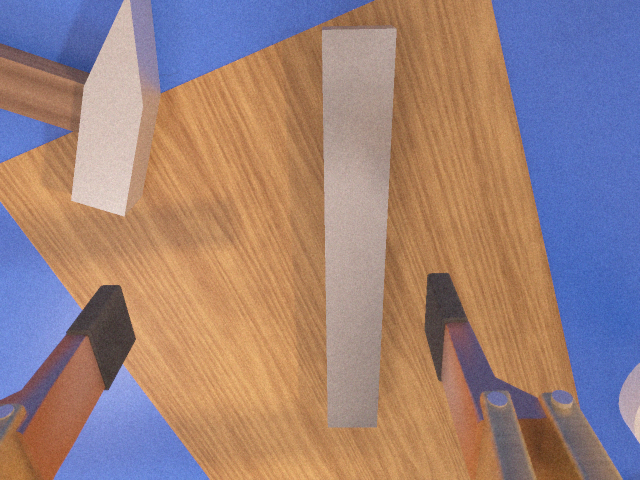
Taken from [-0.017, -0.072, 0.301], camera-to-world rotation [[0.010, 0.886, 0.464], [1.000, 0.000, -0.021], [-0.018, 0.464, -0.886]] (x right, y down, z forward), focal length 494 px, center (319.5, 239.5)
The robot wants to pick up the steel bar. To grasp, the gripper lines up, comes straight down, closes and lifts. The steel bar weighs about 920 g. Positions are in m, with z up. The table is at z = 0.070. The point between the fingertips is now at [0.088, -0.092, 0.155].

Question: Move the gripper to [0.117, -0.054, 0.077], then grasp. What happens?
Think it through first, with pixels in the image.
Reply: Open fingertips: [263, 271] and [469, 263]
Their height above the table: 0.007 m
Way in: clear.
The fingers overlap it by 0.011 m from their tips.
Width at the pads: 0.029 m
Once gripped, the pads press on it head-on.
Weight: about 920 g
Center of mass: [354, 260], 0.005 m horizontally from the middle of where it's gripped
The pads can hold that.
Answer: It's held firmly, and lifts cleanly.

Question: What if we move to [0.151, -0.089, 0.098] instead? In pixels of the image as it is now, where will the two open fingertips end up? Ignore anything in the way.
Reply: [196, 348] and [402, 342]

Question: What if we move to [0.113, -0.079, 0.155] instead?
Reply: [175, 366] and [455, 358]
